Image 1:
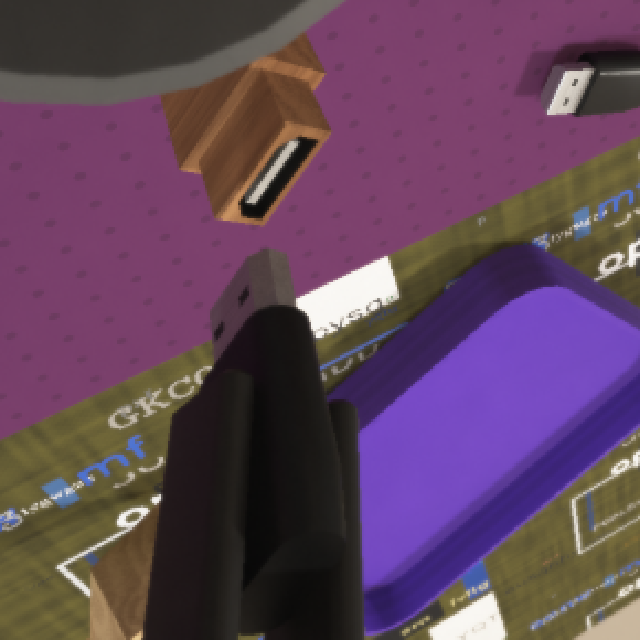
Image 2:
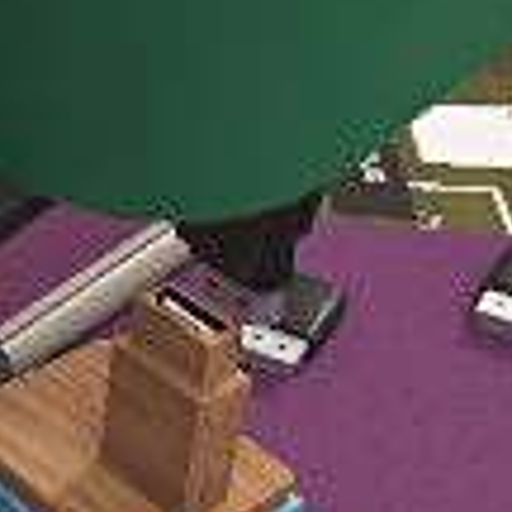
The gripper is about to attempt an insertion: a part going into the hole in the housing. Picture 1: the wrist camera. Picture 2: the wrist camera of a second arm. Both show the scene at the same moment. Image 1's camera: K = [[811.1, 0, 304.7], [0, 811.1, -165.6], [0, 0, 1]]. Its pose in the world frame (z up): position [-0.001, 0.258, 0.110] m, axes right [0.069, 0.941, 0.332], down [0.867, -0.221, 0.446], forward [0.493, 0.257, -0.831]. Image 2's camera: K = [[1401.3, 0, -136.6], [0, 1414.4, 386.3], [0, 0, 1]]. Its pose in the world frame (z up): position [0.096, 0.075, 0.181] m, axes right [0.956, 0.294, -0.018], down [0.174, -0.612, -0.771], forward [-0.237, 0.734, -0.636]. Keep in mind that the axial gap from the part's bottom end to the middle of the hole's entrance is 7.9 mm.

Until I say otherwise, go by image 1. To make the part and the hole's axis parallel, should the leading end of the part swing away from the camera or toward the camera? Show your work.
If it were straight, the part would be seen about 58° from end-on
It's seen about 52° from end-on
Its rear end leans 58 - 52 = 6° toward the camera, so its leading end points away from the camera
=> Toward

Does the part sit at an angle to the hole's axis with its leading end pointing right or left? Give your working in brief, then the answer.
Leading end at [243, 286]
30 mm back along its center line: [282, 574]
If it were straight, that would be at [328, 573]
The difference has a component of 43.0 px left
At about 11.24 px/mm, that's 43.0 / 11.24 = 3.8 mm
Its rear end leans asin(3.8 / 30) = 7° that way, so its leading end points right
=> Right

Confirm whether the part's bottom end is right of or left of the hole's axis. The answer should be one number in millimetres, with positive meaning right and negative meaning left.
-8.0

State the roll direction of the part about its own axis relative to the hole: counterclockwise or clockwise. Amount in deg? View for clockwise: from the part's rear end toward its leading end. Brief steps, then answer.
Across its leading end, its midline runs from [227, 282] to [259, 290]
Matched to the hole, that would run from [228, 282] to [258, 290]
So it's rolled about 2° counterclockwise
=> 2 degrees counterclockwise

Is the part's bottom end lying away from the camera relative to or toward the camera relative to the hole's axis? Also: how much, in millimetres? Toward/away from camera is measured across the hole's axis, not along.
6.8 mm away
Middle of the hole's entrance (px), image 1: [274, 177]
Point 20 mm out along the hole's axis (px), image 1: [328, 321]
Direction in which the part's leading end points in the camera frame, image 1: [-0.19, -0.38, 0.90]
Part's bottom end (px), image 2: [237, 306]
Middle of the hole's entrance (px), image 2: [188, 312]
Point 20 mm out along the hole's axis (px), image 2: [204, 210]
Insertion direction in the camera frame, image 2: [0.02, 0.77, 0.64]
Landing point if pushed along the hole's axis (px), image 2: [230, 345]
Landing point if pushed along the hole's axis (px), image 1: [227, 233]

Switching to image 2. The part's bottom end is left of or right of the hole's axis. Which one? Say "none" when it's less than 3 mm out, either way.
Right
